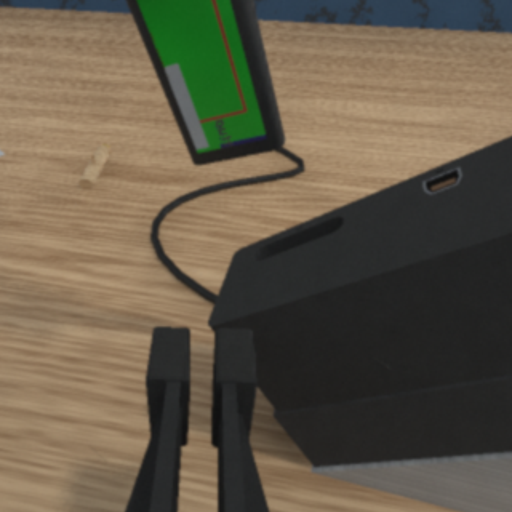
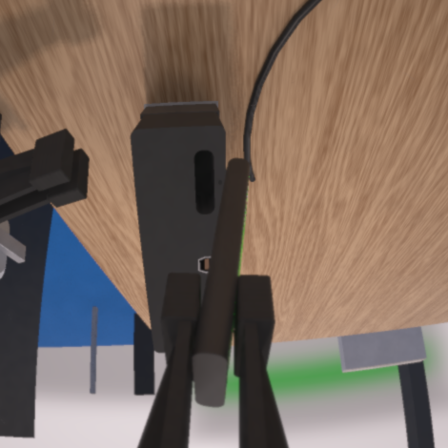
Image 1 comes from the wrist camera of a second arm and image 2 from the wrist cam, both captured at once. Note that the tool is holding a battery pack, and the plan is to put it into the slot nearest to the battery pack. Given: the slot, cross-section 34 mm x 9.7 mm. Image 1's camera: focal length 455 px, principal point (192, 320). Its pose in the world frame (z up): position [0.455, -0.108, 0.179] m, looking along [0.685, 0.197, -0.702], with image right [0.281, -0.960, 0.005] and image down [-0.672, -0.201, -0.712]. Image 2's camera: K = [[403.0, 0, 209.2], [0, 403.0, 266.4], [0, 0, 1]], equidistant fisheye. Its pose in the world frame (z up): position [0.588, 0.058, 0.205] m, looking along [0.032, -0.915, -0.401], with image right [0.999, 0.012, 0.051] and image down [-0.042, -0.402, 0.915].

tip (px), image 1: (237, 151)
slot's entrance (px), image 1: (296, 239)
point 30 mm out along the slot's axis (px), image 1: (253, 167)
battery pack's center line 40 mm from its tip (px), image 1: (197, 28)
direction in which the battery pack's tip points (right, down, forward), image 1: [0.35, 0.60, 0.72]
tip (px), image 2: (237, 191)
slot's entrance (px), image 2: (204, 183)
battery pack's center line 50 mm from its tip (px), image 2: (224, 282)
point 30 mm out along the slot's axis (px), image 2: (207, 204)
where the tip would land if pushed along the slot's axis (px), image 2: (229, 168)
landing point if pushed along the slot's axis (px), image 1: (283, 228)

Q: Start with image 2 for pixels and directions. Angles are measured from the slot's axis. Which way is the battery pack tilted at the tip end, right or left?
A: Right

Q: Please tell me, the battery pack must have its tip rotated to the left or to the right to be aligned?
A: To the left.

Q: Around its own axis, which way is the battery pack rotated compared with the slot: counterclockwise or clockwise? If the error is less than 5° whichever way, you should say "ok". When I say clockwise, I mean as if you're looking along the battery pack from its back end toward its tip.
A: ok

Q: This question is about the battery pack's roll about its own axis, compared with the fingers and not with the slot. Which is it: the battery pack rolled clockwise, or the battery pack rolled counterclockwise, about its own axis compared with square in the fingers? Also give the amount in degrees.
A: counterclockwise, 0.1°

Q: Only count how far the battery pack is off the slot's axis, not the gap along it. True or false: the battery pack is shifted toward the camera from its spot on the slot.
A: True

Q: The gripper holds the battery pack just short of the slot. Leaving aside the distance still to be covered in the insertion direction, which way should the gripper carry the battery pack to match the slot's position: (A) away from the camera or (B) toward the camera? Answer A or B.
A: A

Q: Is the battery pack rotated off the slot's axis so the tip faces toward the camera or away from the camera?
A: toward

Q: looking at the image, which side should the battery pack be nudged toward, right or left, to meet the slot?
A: left

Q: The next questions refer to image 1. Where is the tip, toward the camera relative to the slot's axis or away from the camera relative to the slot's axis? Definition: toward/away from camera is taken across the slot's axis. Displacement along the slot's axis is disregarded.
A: away

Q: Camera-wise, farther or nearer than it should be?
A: Farther
